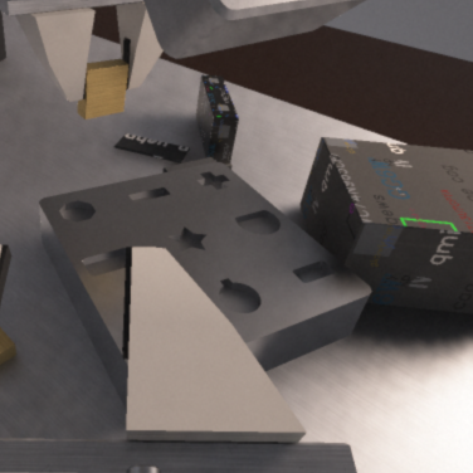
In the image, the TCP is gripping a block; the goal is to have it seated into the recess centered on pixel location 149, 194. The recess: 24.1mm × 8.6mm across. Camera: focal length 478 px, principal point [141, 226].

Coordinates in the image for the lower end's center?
[100, 112]
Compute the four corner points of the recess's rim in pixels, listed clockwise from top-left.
[128, 195], [164, 187], [171, 194], [134, 202]
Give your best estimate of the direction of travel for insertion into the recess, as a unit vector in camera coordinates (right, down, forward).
[-0.06, 0.79, 0.61]
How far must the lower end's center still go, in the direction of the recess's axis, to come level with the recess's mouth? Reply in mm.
53.0 mm
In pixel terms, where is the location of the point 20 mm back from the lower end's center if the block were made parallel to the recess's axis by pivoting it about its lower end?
[101, 73]
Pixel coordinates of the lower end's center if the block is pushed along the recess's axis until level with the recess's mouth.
[99, 198]
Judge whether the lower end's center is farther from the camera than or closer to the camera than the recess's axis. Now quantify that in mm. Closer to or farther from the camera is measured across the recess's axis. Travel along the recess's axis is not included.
Closer, 6.7 mm
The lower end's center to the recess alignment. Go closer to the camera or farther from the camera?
Farther
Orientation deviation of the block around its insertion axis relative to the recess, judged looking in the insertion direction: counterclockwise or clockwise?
counterclockwise
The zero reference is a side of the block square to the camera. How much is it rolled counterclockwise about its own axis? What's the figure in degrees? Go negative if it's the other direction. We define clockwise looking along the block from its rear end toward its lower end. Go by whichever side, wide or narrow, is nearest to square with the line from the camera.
34
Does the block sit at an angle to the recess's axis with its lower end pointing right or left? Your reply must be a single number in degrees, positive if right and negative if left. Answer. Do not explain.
-4
